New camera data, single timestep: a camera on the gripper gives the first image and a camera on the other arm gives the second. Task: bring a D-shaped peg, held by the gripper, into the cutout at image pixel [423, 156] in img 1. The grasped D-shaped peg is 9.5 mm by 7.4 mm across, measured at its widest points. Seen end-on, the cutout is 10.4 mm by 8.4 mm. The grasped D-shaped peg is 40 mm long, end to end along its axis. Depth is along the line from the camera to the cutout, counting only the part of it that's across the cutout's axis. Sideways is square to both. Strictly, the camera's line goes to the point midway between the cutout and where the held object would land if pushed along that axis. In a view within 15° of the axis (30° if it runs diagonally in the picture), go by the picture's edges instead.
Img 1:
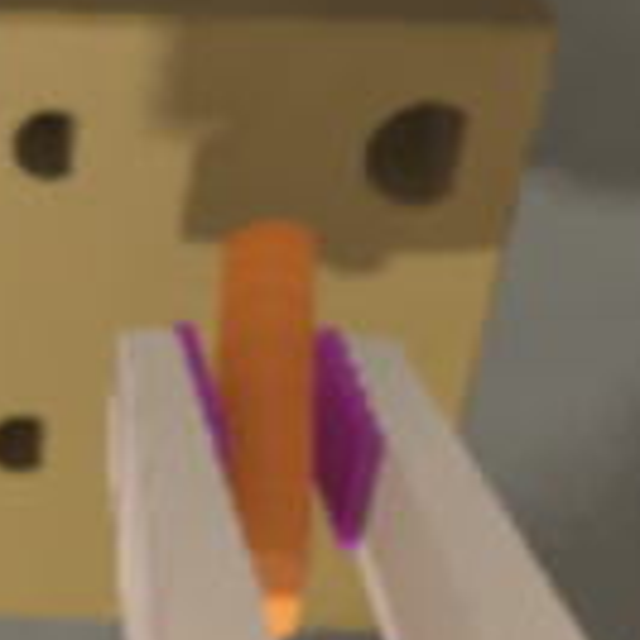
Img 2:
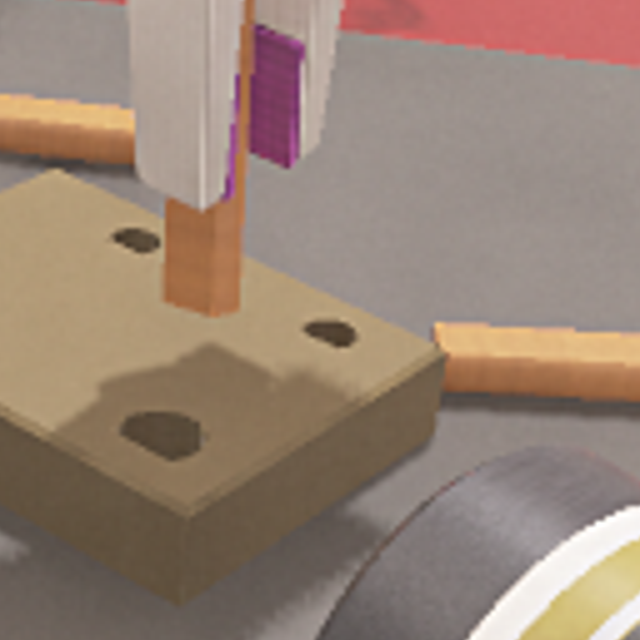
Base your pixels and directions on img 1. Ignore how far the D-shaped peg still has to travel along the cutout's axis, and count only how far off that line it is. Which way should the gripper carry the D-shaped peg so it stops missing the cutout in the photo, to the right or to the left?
It should carry it to the right.

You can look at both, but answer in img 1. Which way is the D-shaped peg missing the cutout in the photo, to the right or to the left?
It's missing it to the left.

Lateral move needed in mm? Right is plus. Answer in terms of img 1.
14.9 mm

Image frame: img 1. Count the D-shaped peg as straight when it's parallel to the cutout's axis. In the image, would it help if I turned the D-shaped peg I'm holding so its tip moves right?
No

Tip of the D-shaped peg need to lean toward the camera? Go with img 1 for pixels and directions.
No
